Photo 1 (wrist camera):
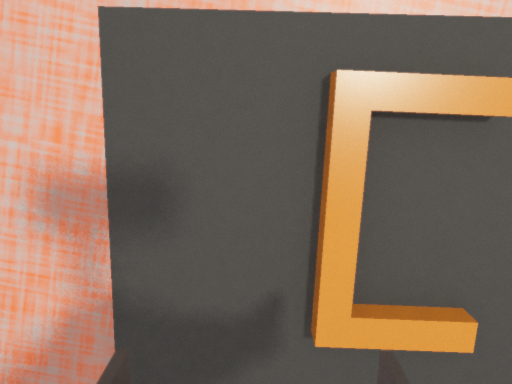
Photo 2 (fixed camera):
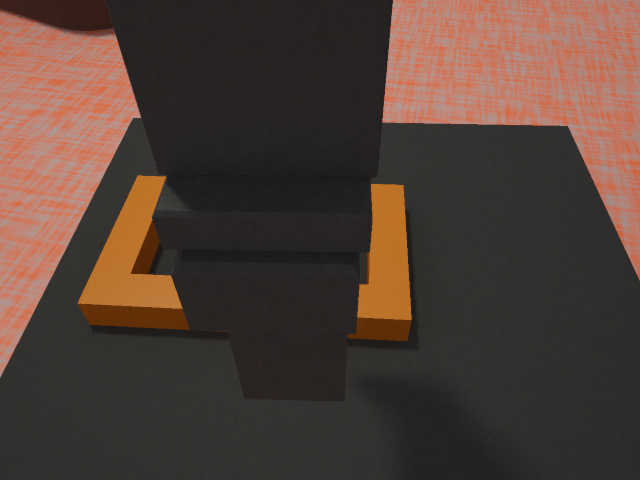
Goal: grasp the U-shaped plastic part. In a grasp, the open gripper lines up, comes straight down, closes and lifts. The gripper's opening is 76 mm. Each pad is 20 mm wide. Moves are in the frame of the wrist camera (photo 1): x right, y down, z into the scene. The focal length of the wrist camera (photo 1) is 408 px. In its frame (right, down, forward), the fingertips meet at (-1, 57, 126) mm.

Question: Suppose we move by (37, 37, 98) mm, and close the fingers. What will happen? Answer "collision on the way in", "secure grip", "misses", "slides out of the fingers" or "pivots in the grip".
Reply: misses
